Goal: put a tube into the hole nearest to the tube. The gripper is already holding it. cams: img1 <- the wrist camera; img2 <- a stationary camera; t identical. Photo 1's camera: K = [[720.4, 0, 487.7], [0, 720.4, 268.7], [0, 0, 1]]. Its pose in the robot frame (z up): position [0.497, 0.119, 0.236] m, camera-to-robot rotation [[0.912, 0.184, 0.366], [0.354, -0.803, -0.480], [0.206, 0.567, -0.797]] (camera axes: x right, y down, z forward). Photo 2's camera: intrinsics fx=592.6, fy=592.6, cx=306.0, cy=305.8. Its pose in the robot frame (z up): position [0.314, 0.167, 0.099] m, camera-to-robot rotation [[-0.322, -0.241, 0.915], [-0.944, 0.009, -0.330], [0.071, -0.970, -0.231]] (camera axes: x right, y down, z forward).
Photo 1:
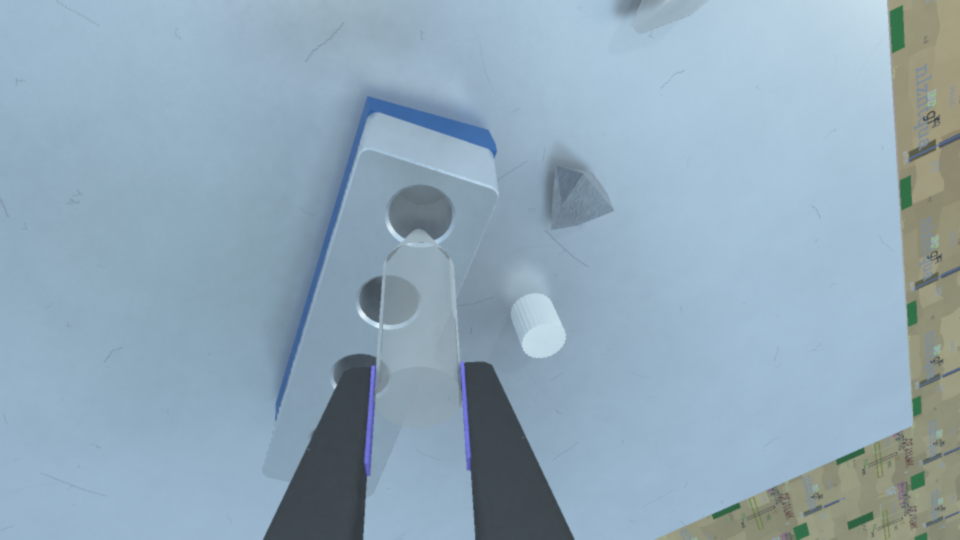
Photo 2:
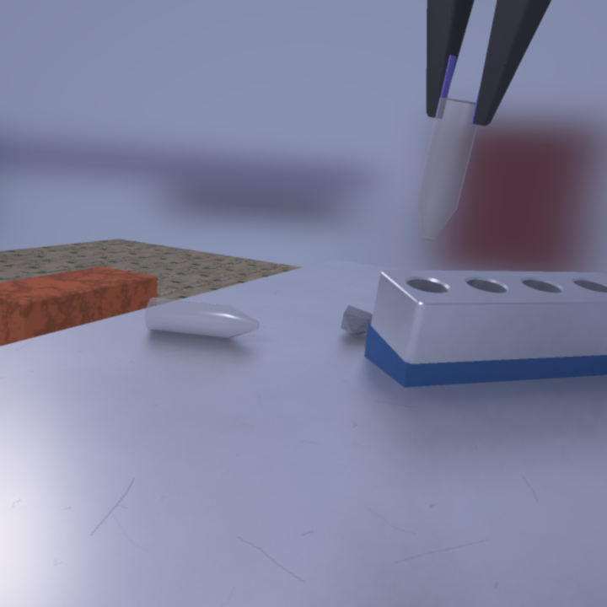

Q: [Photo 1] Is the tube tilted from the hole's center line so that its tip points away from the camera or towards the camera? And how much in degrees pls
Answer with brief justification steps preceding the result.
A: If it were straight, the tube would be seen about 29° from end-on
It's seen about 34° from end-on
Its rear end leans 34 - 29 = 5° away from the camera, so its tip points towards the camera
Answer: towards, 5 degrees
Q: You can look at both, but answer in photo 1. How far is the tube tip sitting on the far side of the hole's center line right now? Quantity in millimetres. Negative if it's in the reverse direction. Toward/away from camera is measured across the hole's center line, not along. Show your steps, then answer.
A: Photo 1: tip at (418, 236), hole at (420, 216)
Photo 2: tip at (428, 239), hole at (427, 284)
Let g be the gap along the axis, d the offset away from photo 1's camera, and s the offset to the right in photo 1
s ≈ -0.2 mm
In photo 1 it looks 5.2 mm out along the axis: 0.47 g + 0.88 d = 5.2
In photo 2 it looks 20.0 mm out along the axis: 0.95 g + 0.23 d + 0.21 s = 20.0
Solving: g = 22.6 mm, d = -6.2 mm
Answer: -6.2
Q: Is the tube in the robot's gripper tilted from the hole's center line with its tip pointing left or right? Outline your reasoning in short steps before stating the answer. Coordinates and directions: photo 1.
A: Tip at (418, 236)
50 mm back along its center line: (418, 363)
If it were straight, that would be at (412, 350)
The difference has a component of 7.3 px right
At about 4.65 px/mm, that's 7.3 / 4.65 = 1.6 mm
Its rear end leans asin(1.6 / 50) = 2° that way, so its tip points left
Answer: left
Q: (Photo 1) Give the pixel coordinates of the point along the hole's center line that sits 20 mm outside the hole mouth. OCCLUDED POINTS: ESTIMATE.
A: (418, 250)
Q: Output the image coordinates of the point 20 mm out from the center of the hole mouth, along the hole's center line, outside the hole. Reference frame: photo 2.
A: (436, 244)
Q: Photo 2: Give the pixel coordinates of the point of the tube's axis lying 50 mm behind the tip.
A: (455, 126)
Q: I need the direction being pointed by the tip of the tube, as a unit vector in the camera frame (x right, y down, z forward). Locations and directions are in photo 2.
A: [-0.17, 0.93, 0.32]
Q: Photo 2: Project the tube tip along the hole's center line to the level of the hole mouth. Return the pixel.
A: (418, 285)
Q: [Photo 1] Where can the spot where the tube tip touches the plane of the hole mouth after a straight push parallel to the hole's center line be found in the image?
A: (420, 199)
